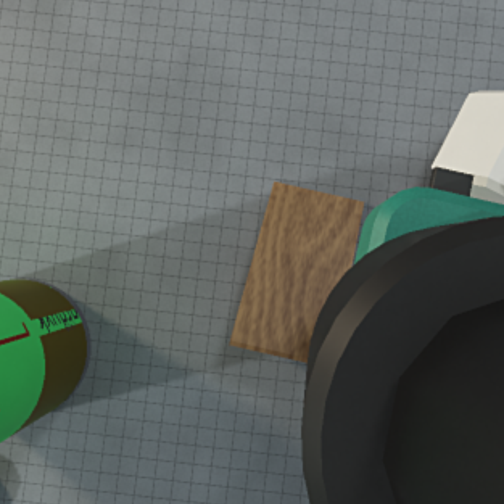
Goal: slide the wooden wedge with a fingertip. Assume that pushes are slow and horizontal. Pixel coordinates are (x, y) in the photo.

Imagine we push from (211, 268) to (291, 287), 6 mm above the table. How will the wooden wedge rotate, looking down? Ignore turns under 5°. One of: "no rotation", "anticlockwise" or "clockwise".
no rotation

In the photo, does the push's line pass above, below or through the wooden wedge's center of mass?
Through it

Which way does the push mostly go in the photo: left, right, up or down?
right
